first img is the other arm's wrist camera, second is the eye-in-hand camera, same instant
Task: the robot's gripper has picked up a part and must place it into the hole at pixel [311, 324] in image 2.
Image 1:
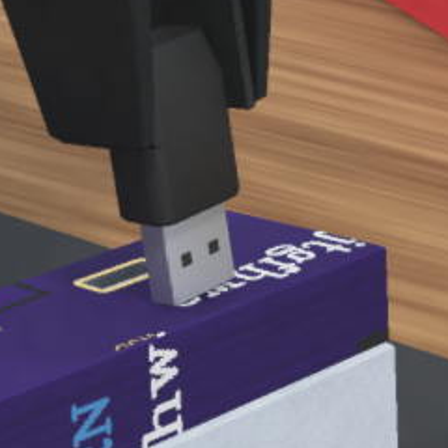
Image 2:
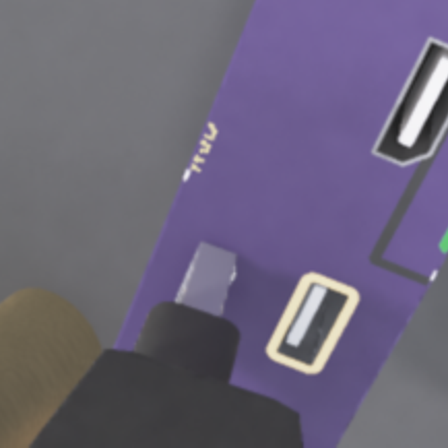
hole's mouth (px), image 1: (123,275)
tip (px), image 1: (194,290)
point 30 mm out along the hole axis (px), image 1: (110,68)
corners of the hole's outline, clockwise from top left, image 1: (80,283), (142,260), (166,267), (104,290)
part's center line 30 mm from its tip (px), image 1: (160,77)
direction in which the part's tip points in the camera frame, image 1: [0.18, 0.96, 0.20]
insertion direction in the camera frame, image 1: [0.08, 0.98, 0.20]
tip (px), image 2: (202,286)
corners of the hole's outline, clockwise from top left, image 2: (311,279), (350,295), (312,367), (274,352)
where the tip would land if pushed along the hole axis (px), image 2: (204,282)
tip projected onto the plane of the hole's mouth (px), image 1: (194,295)
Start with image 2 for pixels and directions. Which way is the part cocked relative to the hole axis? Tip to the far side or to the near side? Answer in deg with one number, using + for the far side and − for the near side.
4
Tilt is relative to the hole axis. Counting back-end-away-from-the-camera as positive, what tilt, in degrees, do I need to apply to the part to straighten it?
4 degrees
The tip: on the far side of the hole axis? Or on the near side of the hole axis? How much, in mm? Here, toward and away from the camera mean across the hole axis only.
near side, 1 mm
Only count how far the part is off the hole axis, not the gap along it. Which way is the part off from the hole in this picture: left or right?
left
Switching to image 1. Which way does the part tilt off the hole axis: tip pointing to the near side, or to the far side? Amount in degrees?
far side, 1°
